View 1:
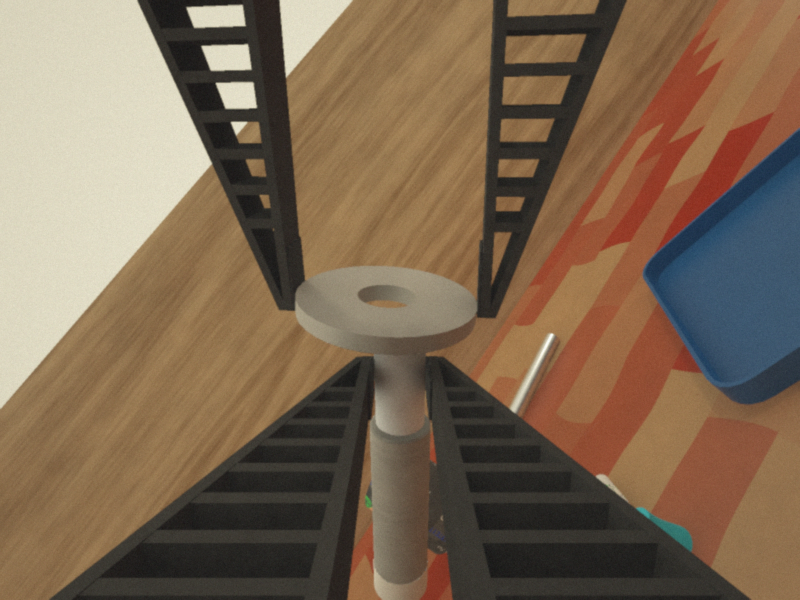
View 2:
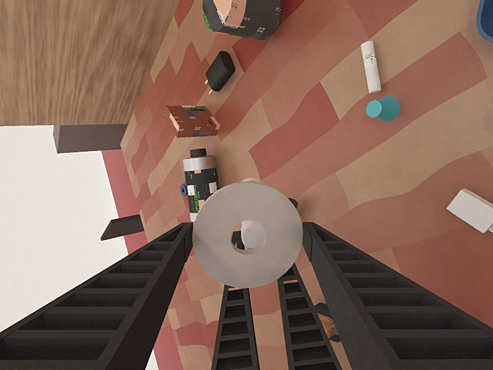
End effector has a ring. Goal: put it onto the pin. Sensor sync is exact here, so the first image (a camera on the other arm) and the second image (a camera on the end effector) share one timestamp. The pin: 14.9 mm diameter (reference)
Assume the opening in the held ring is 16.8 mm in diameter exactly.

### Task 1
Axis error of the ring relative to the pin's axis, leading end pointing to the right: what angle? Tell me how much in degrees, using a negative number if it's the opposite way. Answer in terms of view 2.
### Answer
-4
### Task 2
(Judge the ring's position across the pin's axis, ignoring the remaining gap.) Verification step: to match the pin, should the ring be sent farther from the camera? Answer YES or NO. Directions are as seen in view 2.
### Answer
YES
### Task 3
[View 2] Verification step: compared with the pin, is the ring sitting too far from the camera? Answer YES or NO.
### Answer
NO
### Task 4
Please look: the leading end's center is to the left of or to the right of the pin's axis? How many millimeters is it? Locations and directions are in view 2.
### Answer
4.2 mm left
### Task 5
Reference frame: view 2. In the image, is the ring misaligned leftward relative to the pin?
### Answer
Yes
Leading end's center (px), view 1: (386, 311)
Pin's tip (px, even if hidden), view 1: (399, 334)
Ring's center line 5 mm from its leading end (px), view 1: (387, 295)
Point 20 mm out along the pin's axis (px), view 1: (399, 267)
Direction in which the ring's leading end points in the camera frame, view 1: [-0.07, 0.92, 0.39]
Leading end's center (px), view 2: (247, 233)
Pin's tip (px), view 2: (256, 237)
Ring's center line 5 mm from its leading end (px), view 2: (248, 237)
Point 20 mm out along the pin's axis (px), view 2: (258, 255)
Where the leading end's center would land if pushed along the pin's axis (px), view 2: (247, 229)
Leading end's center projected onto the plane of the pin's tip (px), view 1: (386, 327)
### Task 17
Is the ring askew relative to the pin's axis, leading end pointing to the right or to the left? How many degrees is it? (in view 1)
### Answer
4° left
